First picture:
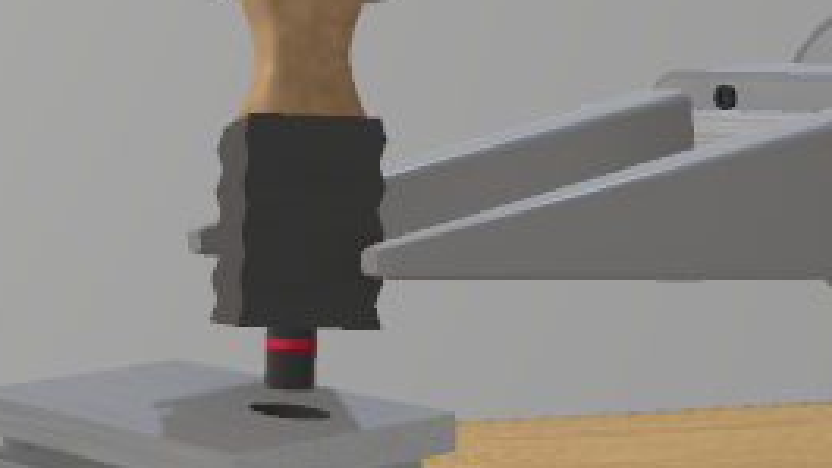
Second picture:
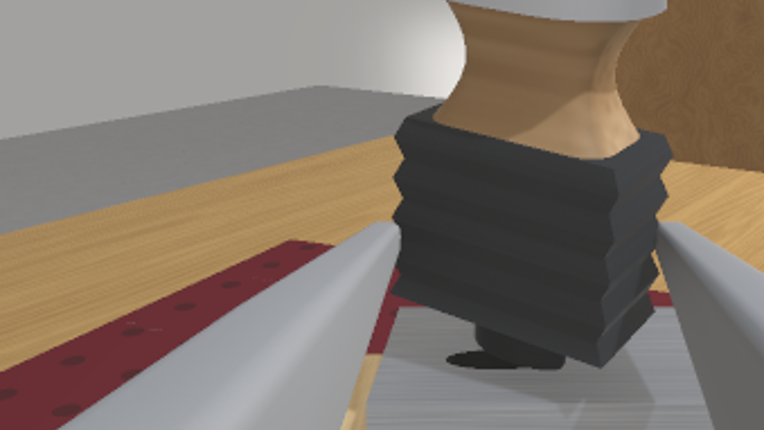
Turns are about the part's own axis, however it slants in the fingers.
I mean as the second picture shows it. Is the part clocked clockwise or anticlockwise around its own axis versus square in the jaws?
Clockwise
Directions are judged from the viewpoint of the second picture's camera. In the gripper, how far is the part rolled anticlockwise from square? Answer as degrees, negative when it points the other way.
-29
